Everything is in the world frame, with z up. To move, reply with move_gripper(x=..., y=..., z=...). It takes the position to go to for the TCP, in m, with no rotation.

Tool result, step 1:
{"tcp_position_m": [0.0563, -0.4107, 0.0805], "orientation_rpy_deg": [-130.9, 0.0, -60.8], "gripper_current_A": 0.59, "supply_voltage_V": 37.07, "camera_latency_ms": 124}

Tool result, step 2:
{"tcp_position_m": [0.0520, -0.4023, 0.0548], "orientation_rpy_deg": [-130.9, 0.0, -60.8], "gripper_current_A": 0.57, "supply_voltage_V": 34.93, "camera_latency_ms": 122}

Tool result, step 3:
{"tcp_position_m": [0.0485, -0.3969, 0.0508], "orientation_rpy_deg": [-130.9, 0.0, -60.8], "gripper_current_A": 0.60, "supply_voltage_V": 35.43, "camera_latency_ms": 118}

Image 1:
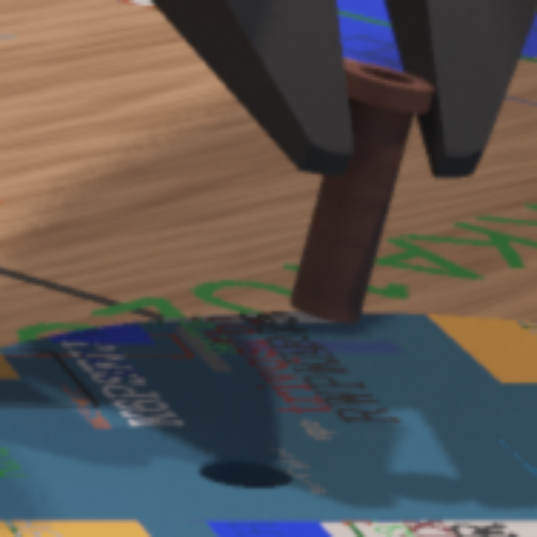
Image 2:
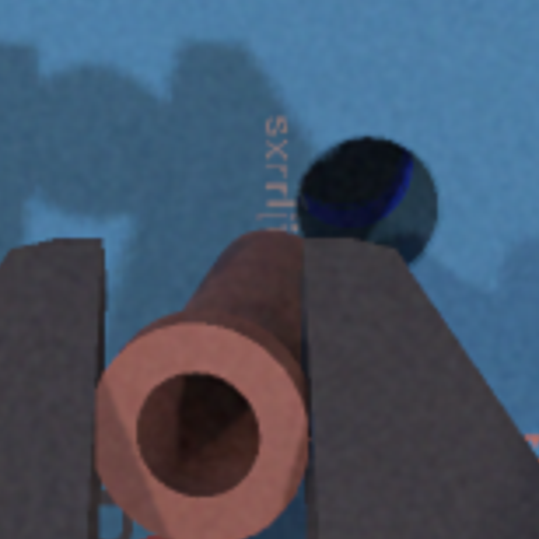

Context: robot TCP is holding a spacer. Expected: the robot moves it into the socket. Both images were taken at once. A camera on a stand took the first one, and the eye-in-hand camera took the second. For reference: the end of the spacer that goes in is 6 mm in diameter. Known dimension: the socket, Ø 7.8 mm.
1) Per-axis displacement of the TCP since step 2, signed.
[-0.0035, 0.0054, -0.0040]
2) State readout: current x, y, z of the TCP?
[0.0485, -0.3969, 0.0508]
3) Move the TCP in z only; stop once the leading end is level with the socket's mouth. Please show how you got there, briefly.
Now at [0.0485, -0.3969, 0.0508]
Move by [0.0000, 0.0000, -0.0138]
x: 0.0485 + 0.0000 = 0.0485
y: -0.3969 + 0.0000 = -0.3969
z: 0.0508 - 0.0138 = 0.0370
Answer: move_gripper(x=0.0485, y=-0.3969, z=0.0370)
